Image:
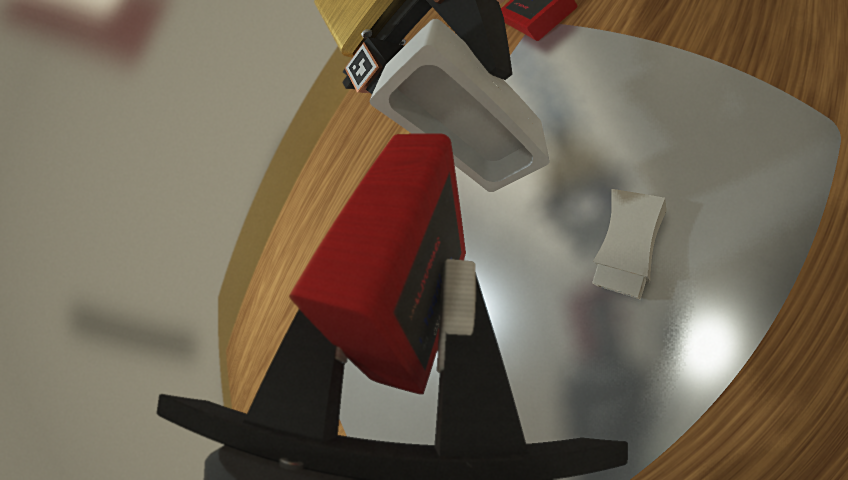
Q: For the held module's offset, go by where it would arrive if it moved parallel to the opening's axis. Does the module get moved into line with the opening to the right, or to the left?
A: right
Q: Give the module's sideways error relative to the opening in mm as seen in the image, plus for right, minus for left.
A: -8.4 mm
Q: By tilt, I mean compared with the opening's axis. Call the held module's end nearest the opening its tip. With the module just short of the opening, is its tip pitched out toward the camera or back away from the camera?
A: Back away from the camera
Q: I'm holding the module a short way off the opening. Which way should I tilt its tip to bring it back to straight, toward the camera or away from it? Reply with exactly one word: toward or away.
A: toward
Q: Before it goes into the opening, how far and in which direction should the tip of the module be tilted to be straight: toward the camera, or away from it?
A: 8.9° toward the camera
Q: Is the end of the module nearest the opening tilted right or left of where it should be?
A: right
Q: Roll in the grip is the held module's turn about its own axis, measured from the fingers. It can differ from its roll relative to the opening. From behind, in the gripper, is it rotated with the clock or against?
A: against
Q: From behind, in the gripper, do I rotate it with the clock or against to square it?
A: with
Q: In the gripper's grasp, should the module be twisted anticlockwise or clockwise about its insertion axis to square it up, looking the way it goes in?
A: Clockwise
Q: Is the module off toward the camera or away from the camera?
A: away from the camera
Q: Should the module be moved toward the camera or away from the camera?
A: toward the camera
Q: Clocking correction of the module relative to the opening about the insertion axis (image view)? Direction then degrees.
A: CCW 36.0 deg
